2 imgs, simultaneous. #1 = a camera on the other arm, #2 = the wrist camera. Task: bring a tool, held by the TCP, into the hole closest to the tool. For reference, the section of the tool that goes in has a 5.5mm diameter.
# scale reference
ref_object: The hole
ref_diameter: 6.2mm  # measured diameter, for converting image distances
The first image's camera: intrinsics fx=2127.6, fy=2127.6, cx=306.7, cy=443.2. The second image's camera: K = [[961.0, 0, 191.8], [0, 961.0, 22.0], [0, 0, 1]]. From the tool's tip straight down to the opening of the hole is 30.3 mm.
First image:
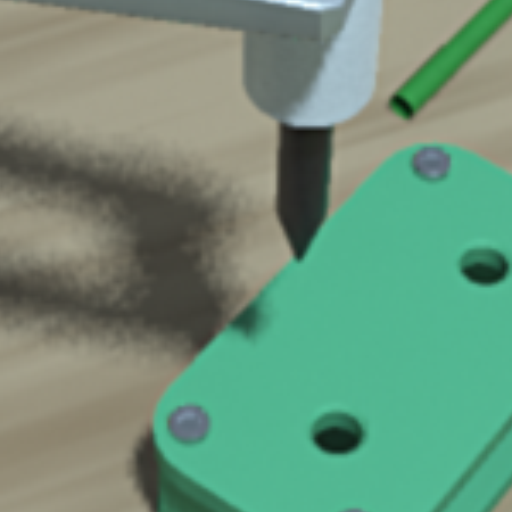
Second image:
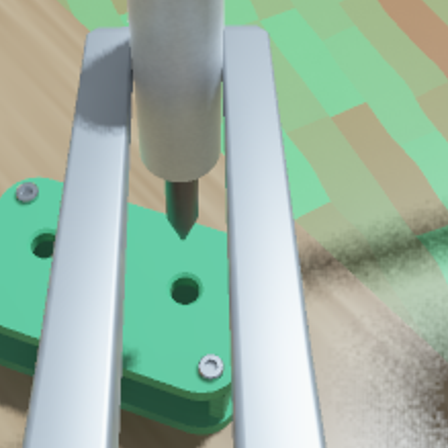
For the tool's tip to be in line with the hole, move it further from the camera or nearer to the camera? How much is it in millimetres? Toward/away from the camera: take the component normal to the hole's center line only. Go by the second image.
5.7 mm further
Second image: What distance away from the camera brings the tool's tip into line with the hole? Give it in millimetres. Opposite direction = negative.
5.7
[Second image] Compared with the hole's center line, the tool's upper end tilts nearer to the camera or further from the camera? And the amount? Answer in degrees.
0.0°
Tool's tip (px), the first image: (299, 259)
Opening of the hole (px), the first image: (337, 429)
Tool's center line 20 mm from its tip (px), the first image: (305, 133)
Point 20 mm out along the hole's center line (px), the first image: (346, 328)
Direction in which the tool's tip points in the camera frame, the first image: [-0.04, 0.55, 0.83]
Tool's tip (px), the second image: (183, 238)
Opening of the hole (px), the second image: (184, 289)
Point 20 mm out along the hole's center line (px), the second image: (183, 239)
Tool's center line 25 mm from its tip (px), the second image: (180, 158)
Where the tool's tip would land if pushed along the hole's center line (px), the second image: (185, 315)
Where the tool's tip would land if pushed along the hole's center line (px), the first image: (290, 418)
